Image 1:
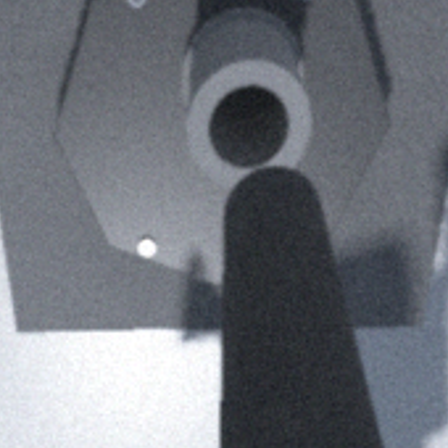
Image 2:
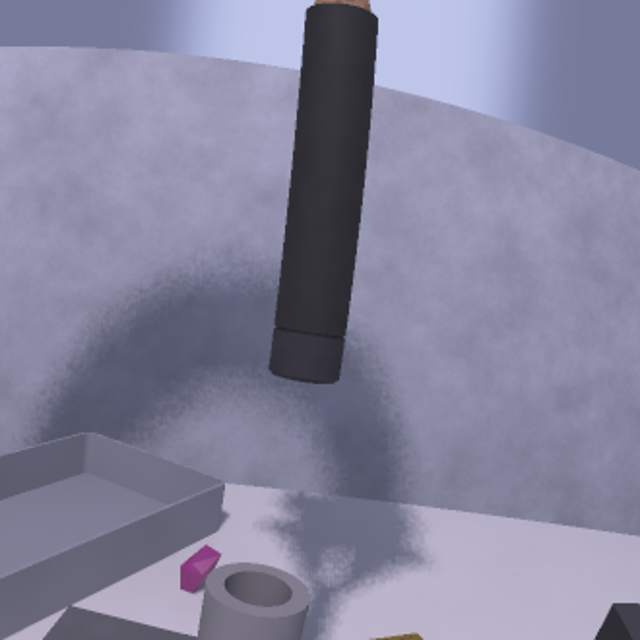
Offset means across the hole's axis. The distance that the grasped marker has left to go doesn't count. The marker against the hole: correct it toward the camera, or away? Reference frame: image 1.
away
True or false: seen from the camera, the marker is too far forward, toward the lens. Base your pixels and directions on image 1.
True
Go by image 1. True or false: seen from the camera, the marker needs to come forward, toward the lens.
False
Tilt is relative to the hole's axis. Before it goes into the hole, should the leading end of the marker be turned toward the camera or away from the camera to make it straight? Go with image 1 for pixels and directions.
toward
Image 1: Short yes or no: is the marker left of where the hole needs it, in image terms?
No
